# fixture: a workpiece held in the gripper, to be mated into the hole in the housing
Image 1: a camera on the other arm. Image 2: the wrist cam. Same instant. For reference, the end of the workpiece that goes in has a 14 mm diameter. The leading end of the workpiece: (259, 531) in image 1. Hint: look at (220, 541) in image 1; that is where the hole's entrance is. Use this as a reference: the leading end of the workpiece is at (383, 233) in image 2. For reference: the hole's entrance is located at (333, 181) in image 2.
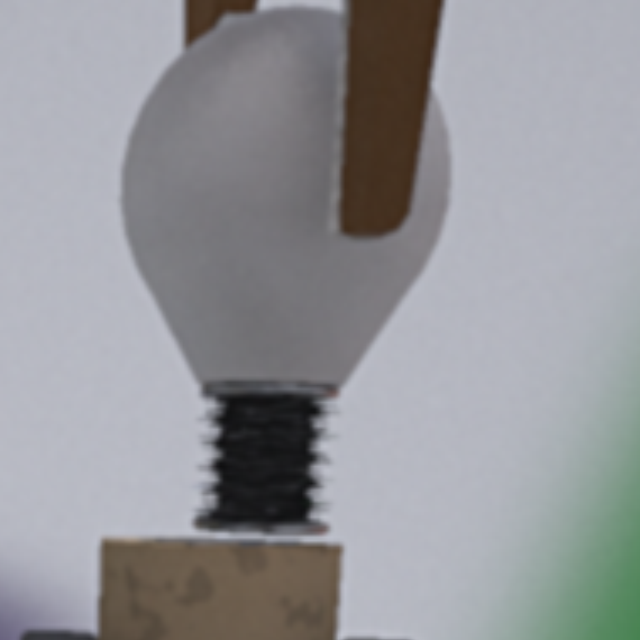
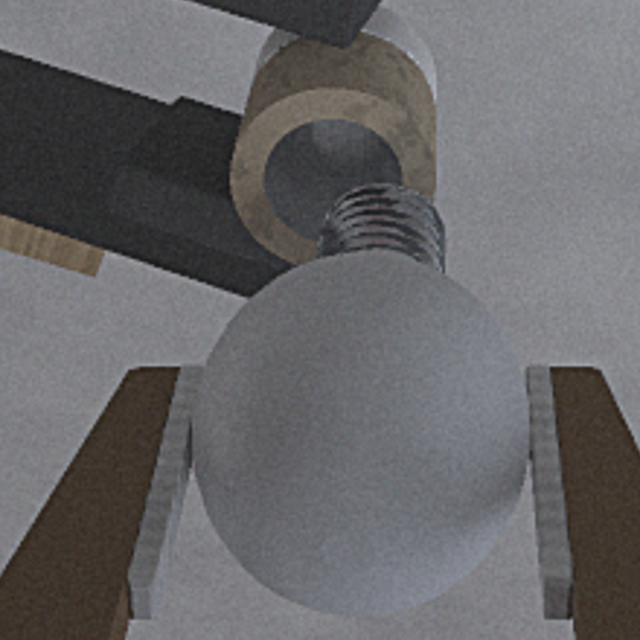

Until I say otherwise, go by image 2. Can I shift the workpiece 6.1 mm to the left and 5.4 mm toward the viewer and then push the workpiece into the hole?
Yes. It's already straight, so go ahead.
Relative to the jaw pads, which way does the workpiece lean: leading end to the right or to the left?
right
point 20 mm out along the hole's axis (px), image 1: (231, 321)
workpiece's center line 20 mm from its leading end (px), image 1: (273, 320)
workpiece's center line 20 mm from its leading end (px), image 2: (371, 346)
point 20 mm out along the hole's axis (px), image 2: (320, 287)
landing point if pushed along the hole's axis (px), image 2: (384, 229)
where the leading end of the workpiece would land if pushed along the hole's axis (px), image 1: (259, 540)
